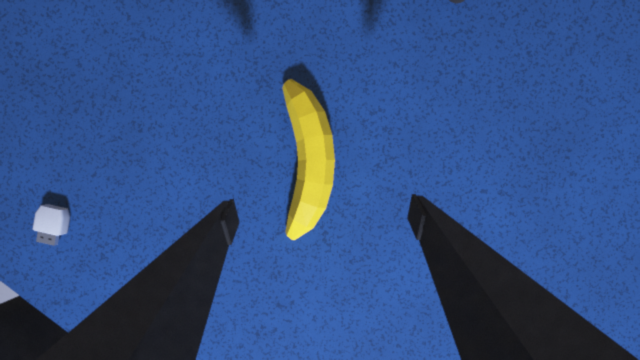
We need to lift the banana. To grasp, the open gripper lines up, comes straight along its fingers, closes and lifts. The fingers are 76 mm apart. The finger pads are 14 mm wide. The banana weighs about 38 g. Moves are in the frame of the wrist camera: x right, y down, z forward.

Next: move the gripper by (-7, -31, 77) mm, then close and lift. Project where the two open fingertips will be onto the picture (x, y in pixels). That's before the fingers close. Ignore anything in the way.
(259, 156) and (363, 153)

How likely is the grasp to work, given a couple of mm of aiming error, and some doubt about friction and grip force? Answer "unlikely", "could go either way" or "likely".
likely
